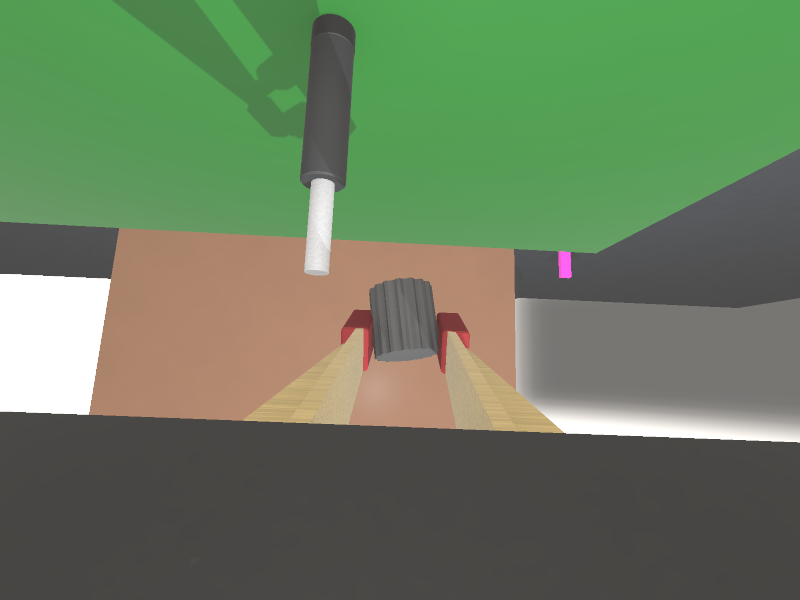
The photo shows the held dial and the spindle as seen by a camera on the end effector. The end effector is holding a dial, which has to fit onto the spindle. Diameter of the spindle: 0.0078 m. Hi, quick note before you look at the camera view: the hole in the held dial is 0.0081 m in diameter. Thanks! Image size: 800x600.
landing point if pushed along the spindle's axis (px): (400, 282)
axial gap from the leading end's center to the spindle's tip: 2 mm
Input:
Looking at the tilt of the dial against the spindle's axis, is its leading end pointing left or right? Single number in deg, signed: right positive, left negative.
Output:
-7.1
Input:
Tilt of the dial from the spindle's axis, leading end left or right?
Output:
left
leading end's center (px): (400, 289)
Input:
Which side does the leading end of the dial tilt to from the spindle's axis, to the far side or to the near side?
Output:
far side
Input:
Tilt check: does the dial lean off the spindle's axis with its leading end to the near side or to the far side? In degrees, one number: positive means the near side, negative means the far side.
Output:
-9.3
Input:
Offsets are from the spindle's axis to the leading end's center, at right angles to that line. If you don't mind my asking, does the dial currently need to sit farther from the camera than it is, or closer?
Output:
closer
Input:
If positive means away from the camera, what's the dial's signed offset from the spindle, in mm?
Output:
+8 mm
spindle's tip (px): (316, 272)
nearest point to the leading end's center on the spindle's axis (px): (315, 280)
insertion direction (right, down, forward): [0.04, -0.99, 0.17]
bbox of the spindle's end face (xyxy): [304, 269, 328, 275]
